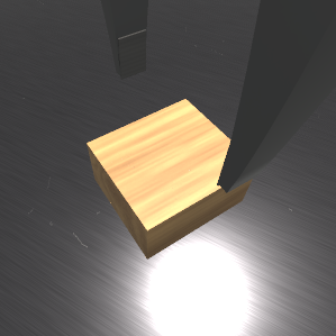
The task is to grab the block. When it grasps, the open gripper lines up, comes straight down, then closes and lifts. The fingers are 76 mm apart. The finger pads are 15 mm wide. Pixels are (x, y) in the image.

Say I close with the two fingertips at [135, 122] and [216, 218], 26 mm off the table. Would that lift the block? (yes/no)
yes
